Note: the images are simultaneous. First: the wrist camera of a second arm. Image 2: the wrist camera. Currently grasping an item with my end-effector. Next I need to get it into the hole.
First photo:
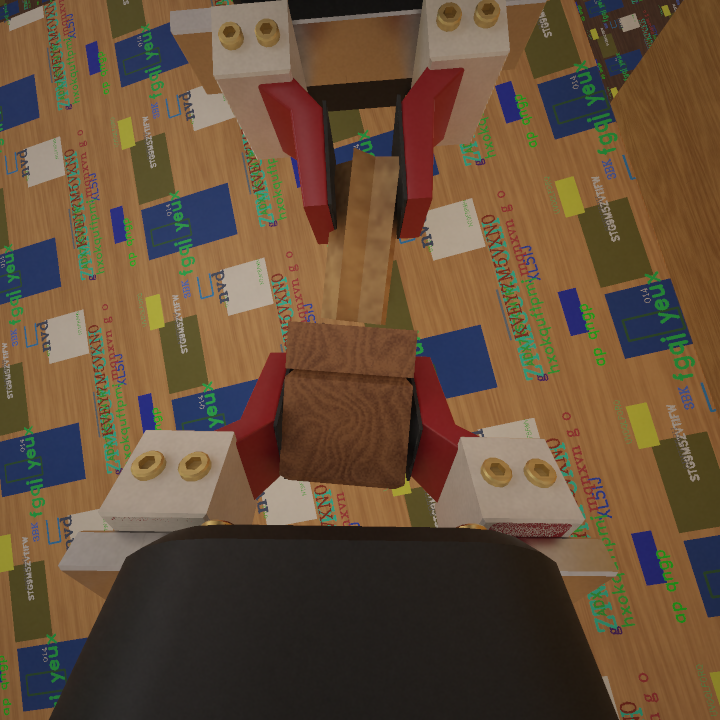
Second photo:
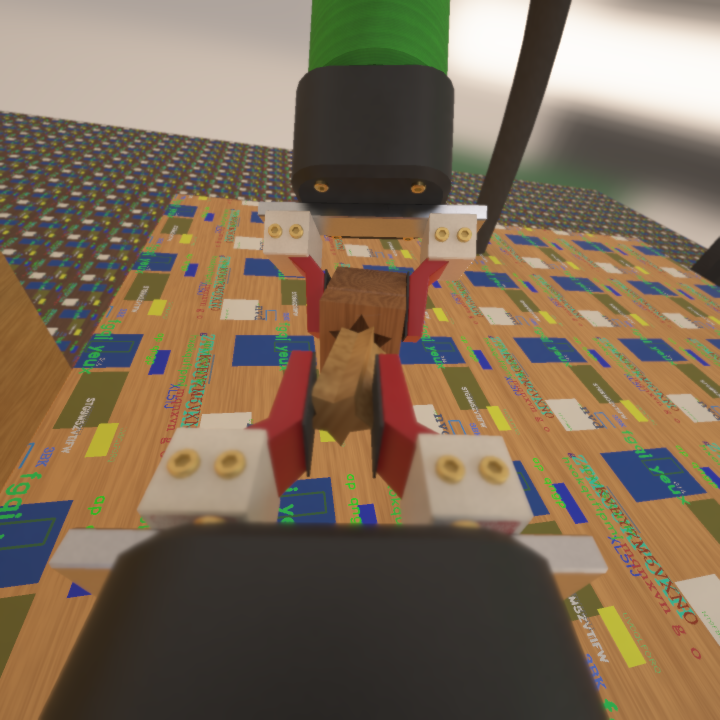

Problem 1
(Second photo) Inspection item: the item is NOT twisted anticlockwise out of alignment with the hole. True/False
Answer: True
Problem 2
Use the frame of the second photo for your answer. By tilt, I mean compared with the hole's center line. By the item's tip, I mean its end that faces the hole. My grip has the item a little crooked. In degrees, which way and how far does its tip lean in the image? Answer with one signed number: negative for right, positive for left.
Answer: -2.6°
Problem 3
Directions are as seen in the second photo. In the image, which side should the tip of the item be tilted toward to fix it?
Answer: Left
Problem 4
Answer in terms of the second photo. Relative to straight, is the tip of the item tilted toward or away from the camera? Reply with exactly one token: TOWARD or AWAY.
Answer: AWAY
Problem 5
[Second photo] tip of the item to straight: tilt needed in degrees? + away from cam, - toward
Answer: -2.7°
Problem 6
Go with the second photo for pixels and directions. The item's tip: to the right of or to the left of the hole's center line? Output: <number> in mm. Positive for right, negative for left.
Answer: 0.4
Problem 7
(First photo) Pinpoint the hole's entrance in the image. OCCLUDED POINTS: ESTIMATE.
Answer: (355, 327)
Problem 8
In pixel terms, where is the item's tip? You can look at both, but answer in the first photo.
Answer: (354, 321)
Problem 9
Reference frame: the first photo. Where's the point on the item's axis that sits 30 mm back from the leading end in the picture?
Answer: (367, 204)
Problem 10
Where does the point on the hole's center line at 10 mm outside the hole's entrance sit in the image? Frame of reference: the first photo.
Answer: (358, 290)
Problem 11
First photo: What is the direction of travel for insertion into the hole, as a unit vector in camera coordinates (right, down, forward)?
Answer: [-0.07, 1.00, 0.07]
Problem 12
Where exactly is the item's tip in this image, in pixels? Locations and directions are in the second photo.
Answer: (360, 346)
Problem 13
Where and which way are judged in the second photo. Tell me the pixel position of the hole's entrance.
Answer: (359, 343)
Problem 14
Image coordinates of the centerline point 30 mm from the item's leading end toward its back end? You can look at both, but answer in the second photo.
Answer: (343, 397)
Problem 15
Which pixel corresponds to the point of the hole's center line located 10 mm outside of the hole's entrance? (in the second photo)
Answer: (355, 359)
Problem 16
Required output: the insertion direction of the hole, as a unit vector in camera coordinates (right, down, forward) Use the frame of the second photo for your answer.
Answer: [0.12, -0.55, 0.82]
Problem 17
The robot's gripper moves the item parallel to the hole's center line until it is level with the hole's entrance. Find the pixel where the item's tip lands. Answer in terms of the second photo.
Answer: (360, 344)
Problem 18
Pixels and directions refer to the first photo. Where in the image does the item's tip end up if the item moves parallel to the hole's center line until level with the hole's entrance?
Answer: (354, 327)
